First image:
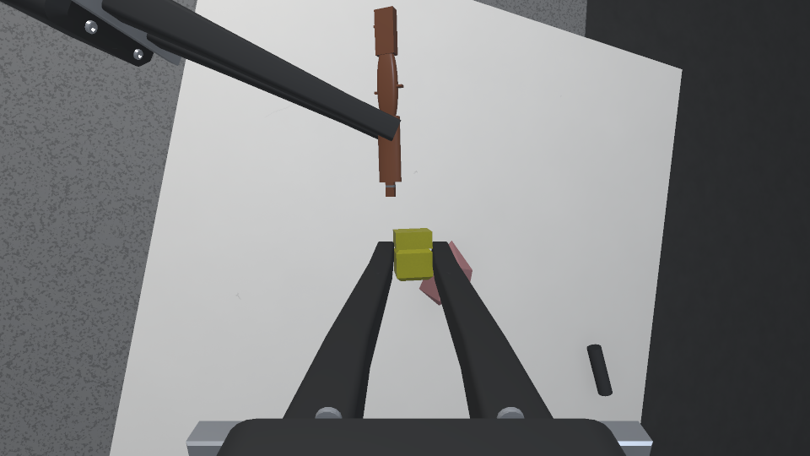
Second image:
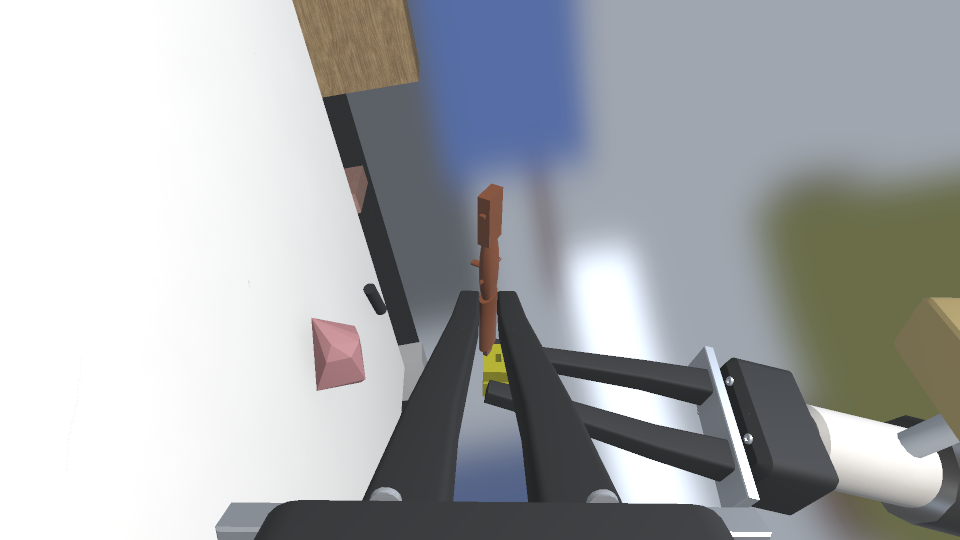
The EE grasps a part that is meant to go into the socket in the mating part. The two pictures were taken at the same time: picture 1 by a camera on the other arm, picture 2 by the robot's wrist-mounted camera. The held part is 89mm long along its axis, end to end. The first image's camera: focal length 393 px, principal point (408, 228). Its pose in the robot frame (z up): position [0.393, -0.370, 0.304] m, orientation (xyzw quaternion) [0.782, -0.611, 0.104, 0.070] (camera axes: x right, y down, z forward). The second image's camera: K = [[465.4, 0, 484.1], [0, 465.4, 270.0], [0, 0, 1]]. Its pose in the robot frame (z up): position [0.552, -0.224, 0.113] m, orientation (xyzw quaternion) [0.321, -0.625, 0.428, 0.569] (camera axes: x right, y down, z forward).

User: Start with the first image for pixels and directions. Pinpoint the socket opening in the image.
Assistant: (411, 230)
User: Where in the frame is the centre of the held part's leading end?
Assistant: (390, 196)
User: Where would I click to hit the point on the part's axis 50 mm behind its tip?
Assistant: (387, 93)
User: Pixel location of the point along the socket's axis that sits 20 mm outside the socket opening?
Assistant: (411, 189)
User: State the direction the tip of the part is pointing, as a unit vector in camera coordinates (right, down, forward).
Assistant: [0.02, 0.99, 0.12]
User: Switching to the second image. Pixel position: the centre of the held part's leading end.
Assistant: (487, 352)
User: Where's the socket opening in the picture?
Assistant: (498, 357)
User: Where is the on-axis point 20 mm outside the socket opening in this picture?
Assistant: (499, 332)
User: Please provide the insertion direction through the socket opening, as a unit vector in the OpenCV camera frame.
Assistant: [-0.01, 0.74, 0.67]
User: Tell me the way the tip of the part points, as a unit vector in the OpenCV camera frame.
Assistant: [-0.01, 0.74, 0.67]
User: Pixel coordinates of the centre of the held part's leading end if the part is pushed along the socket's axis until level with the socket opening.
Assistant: (486, 373)
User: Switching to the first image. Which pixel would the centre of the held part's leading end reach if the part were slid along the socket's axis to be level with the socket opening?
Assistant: (391, 229)
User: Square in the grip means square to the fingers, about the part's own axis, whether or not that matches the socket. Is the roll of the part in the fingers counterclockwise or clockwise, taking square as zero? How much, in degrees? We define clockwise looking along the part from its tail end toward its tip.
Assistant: clockwise, 28.7°
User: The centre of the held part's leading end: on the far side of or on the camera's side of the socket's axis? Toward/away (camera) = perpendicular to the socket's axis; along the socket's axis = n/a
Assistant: far side
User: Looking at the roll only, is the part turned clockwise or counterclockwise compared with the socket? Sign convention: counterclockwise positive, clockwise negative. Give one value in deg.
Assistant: -28.7
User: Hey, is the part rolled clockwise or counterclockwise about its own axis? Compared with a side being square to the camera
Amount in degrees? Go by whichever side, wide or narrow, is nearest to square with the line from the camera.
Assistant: Hard to tell from this view: probably between 47.0° clockwise and 5.0° counterclockwise. I'd look again from closer, or from another side.
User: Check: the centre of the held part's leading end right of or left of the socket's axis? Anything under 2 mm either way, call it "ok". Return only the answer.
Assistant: left
